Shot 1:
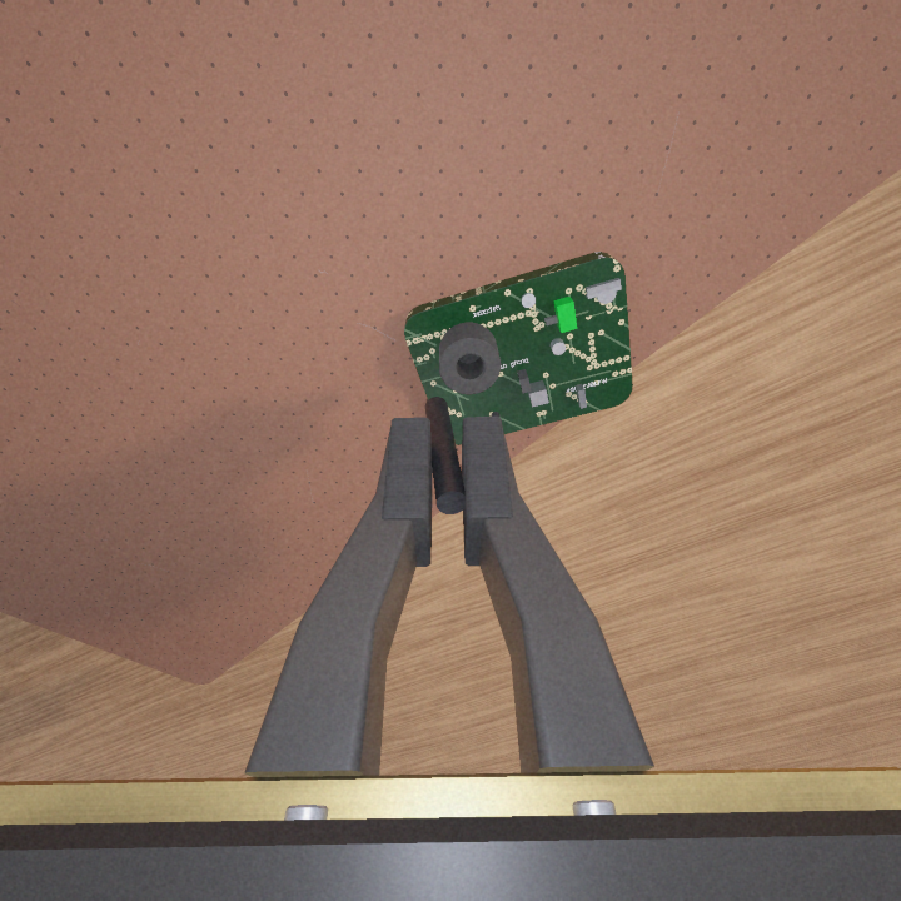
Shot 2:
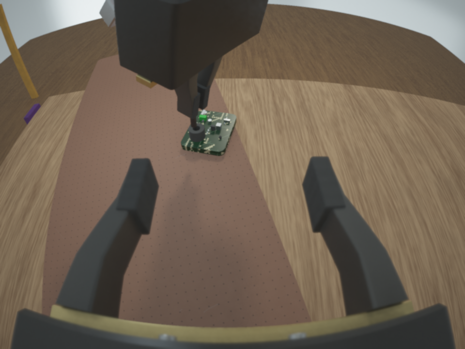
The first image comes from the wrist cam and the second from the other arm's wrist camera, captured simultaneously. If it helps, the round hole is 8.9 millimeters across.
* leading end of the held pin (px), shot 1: (436, 406)
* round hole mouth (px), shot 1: (470, 367)
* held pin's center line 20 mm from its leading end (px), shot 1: (442, 443)
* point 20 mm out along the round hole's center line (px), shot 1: (473, 399)
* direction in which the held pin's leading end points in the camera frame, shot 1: [-0.10, -0.57, 0.82]
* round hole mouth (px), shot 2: (196, 128)
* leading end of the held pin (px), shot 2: (193, 125)
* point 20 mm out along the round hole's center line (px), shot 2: (194, 114)
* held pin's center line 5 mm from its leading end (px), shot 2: (193, 122)
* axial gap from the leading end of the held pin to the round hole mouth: 13.8 mm
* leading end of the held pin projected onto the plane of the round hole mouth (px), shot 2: (195, 134)
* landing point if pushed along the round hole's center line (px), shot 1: (436, 385)
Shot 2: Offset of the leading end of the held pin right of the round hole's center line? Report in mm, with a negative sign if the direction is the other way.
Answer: -2.5
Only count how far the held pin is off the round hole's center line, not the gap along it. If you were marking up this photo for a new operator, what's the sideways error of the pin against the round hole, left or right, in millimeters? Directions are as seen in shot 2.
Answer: Left, 2.5 mm
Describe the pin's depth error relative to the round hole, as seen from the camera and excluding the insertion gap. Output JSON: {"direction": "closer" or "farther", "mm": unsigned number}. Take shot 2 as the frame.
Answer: {"direction": "closer", "mm": 12.1}
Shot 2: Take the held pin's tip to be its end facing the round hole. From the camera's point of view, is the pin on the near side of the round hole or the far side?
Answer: The near side.
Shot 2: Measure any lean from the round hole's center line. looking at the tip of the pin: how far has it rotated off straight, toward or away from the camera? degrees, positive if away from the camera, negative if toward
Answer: -5°
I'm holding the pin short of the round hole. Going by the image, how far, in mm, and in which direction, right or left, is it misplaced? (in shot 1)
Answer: 11.0 mm, left
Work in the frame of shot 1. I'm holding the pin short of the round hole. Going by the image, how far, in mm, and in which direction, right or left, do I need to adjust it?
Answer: 11.0 mm, right
